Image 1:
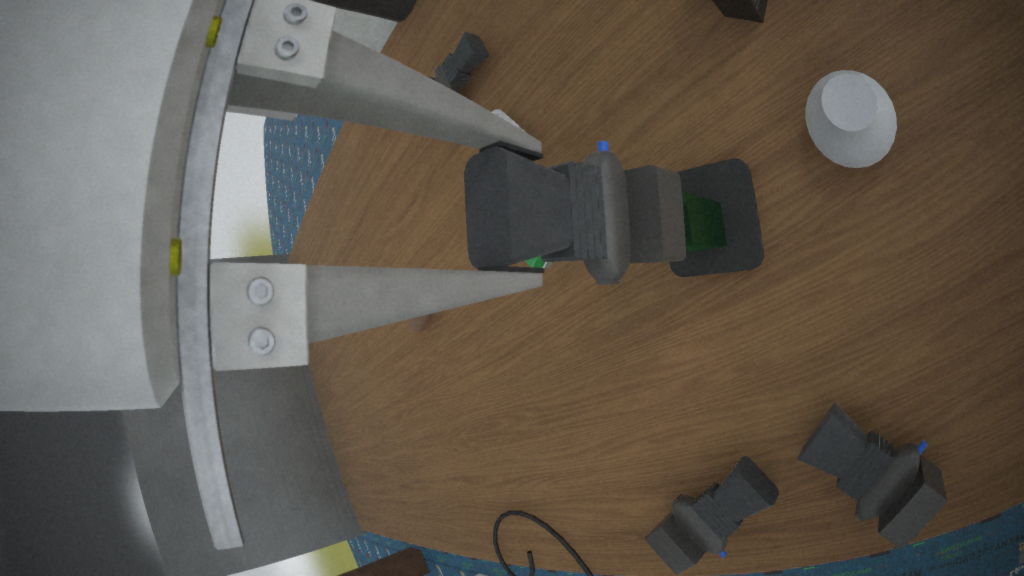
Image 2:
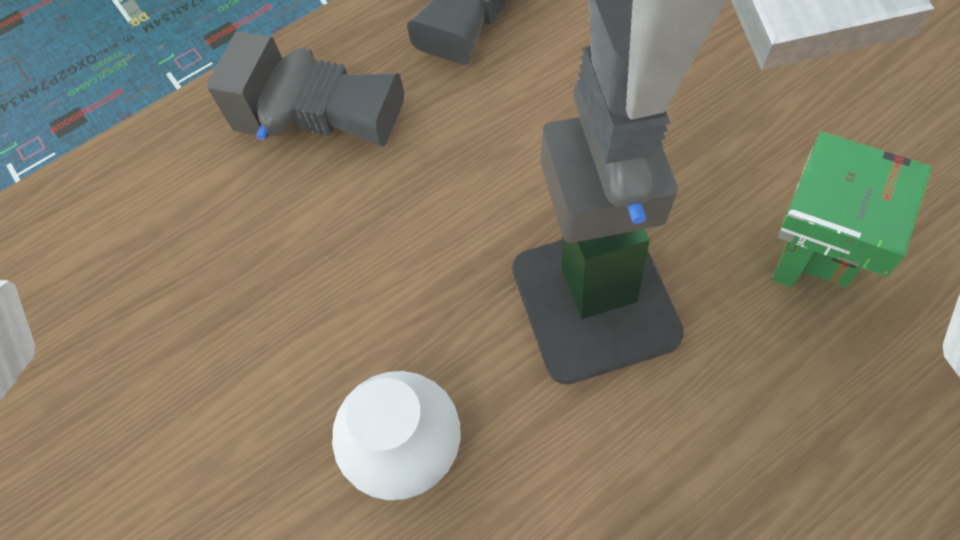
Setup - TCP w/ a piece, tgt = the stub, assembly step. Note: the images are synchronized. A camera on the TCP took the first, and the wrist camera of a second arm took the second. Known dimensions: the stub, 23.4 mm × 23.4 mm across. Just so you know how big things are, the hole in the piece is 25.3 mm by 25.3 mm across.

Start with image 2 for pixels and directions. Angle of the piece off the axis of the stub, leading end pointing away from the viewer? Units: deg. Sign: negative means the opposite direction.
-1.2

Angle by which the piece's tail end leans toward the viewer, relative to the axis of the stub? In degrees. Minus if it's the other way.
-1.2

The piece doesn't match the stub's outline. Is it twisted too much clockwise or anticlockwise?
clockwise

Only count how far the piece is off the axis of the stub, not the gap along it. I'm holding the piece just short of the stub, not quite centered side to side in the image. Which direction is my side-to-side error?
Leftward.

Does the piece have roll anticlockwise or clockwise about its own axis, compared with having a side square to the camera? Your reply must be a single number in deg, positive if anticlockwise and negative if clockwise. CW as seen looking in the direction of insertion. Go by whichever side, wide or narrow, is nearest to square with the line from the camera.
25.7

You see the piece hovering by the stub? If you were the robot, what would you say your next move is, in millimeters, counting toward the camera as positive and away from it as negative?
-1 mm

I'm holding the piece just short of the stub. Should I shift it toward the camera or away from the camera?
I should shift it away from the camera.

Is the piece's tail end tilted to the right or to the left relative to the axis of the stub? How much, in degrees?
Right, 4.0°
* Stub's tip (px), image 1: (665, 223)
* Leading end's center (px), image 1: (646, 219)
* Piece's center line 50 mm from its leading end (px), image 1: (558, 212)
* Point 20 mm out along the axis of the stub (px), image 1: (643, 221)
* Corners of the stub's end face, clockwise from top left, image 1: (639, 202), (684, 192), (692, 246), (646, 253)
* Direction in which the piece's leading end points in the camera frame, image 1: [0.78, -0.08, 0.62]
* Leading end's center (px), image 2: (602, 190)
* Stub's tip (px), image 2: (605, 221)
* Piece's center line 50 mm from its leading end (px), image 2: (624, 85)
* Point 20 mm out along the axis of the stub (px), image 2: (608, 190)
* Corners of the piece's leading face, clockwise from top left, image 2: (538, 157), (637, 139), (669, 224), (564, 244)
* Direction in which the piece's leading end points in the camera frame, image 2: [0.01, 0.47, 0.88]
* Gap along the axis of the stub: 0.021 m
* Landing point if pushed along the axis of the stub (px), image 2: (599, 224)
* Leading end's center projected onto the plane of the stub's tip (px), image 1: (669, 222)

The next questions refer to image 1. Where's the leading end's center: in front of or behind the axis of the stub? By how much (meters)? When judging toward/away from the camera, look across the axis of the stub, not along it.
In front, 0.002 m

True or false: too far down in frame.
False

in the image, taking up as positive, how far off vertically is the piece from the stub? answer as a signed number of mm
+1 mm

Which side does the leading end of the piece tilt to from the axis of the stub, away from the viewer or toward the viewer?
Toward

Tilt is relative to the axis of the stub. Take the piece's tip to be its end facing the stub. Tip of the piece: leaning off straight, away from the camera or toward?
Toward
